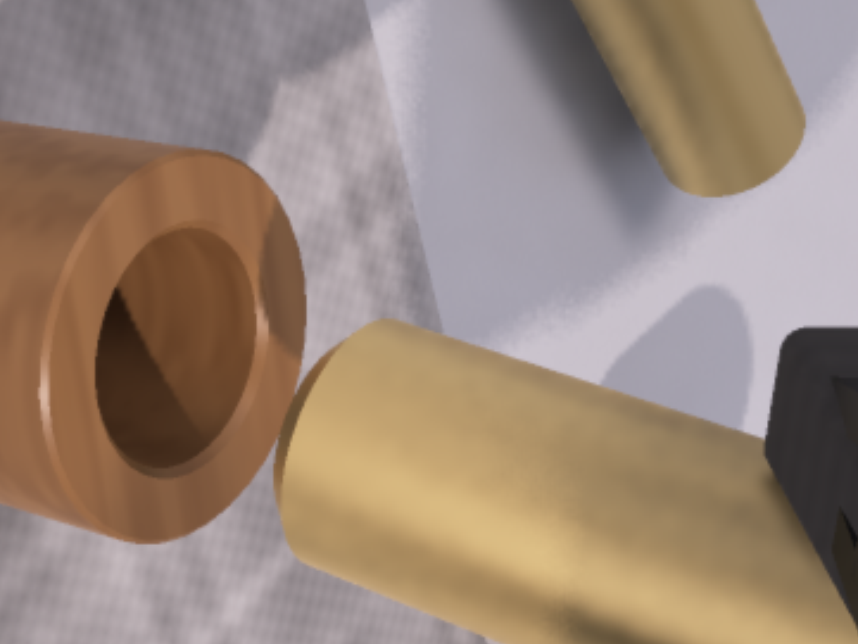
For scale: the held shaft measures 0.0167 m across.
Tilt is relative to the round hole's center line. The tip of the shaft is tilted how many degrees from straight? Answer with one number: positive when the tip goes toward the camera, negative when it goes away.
+8°

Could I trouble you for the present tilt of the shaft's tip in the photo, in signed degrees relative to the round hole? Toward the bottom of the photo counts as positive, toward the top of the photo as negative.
-6°

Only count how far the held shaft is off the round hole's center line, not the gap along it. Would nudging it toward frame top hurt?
No

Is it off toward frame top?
No

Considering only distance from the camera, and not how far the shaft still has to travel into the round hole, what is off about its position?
It is too close to the camera

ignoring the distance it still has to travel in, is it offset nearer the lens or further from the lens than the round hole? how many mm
nearer the lens, 1.5 mm

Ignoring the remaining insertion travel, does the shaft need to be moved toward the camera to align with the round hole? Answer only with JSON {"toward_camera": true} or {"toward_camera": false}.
{"toward_camera": false}
